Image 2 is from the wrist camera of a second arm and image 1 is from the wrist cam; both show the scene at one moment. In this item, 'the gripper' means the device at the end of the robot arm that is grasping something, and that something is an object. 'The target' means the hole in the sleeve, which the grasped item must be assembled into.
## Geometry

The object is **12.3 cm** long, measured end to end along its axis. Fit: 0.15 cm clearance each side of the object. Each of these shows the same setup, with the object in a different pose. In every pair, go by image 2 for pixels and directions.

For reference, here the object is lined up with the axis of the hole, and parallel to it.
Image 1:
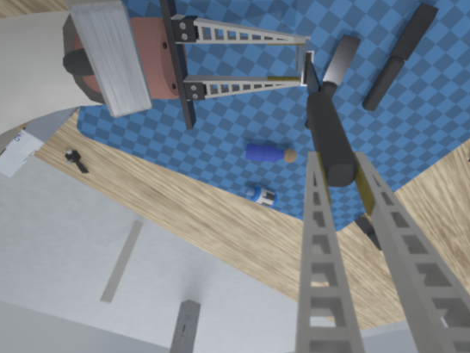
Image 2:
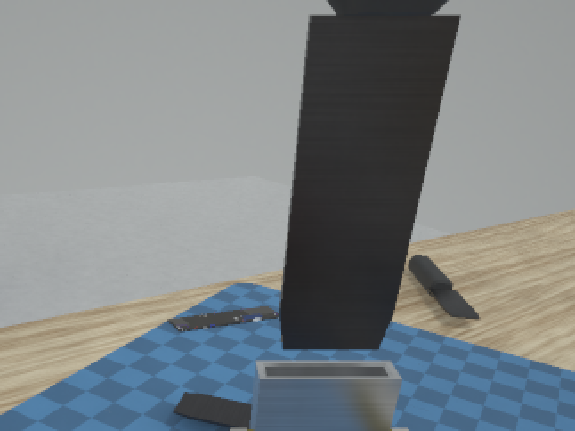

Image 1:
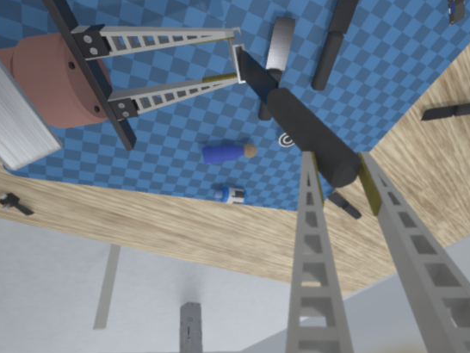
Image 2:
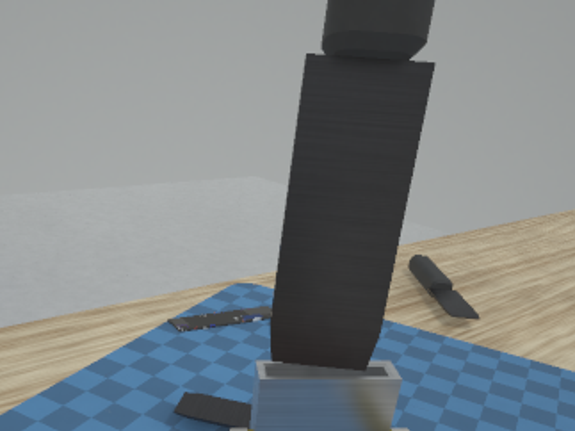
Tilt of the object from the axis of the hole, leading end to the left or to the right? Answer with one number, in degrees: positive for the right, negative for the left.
-0.8

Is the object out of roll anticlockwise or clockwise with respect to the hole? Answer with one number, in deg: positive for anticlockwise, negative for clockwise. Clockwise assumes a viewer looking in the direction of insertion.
-5.5

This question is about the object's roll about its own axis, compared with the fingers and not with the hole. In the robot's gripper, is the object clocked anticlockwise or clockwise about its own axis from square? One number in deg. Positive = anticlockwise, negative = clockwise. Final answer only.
-1.6
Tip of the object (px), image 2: (317, 366)
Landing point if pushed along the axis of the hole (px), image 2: (317, 369)
